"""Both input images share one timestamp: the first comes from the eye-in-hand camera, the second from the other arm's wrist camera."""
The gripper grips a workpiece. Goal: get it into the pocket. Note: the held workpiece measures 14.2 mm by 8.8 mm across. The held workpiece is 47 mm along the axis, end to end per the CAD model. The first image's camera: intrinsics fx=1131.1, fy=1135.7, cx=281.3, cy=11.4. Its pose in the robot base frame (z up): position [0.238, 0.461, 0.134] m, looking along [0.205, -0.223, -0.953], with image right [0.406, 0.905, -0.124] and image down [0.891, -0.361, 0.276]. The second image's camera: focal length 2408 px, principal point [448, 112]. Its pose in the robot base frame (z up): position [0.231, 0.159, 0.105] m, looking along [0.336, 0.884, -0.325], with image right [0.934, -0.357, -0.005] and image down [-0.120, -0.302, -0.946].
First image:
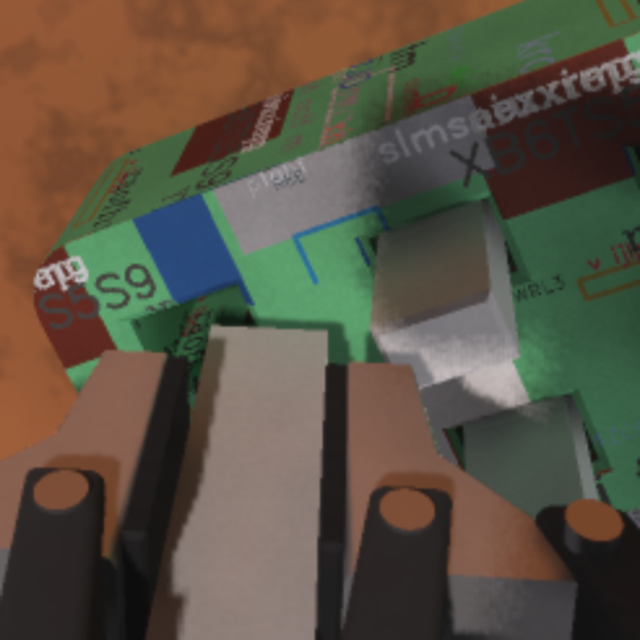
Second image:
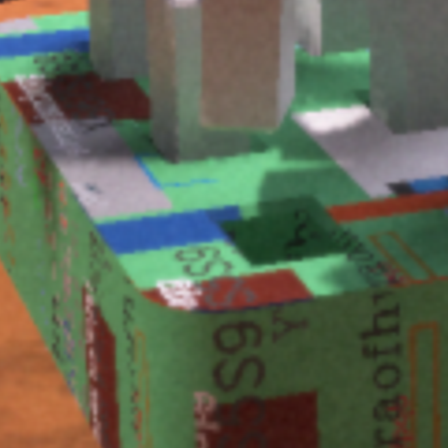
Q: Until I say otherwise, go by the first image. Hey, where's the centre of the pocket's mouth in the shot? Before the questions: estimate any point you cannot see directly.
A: [197, 341]
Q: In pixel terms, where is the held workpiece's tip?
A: [269, 355]
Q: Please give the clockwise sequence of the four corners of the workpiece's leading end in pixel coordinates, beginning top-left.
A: [218, 327], [322, 332], [320, 383], [218, 378]
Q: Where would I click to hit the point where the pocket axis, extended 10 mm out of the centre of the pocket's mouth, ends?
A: [181, 386]
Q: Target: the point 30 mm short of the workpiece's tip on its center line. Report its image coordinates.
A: [246, 543]
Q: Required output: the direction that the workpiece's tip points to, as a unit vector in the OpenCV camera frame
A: [0.06, -0.32, 0.94]
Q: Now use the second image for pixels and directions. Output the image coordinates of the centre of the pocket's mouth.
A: [281, 230]
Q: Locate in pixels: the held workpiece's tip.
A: [248, 116]
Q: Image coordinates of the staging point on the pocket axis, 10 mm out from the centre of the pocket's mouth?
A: [279, 146]
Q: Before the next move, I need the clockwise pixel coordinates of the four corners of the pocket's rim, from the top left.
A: [215, 212], [305, 199], [350, 248], [256, 262]
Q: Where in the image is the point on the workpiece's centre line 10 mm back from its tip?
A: [250, 32]
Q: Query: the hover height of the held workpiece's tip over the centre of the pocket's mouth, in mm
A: 10 mm
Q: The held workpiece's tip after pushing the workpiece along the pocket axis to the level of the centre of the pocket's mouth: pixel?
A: [250, 194]
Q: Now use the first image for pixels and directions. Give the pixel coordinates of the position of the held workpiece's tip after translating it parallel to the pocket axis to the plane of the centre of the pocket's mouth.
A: [279, 313]
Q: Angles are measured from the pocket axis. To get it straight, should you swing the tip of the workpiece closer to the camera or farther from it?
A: farther
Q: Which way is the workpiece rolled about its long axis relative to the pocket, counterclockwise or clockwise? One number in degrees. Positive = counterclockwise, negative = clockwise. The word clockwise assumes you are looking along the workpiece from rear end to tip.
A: -25
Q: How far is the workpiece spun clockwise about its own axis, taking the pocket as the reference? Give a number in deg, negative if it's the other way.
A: 25
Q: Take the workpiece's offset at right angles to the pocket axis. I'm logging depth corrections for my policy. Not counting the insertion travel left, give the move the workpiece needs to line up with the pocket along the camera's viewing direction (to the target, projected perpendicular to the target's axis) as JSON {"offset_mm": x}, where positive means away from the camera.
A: {"offset_mm": 8}
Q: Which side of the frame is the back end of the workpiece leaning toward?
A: Right
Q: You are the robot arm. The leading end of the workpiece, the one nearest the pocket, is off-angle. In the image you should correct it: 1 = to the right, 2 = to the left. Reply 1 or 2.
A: 1
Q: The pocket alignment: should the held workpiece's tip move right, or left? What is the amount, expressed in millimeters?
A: left, 9 mm
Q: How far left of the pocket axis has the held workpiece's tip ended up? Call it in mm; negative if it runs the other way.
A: -9
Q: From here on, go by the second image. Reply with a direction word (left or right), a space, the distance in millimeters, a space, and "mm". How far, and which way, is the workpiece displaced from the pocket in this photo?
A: left 3 mm
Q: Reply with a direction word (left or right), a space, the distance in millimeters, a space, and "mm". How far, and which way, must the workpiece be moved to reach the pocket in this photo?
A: right 3 mm
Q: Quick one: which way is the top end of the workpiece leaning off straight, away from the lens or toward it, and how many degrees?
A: Away from the lens, 3°
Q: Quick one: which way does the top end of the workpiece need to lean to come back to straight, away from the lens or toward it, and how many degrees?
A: Toward the lens, 3°
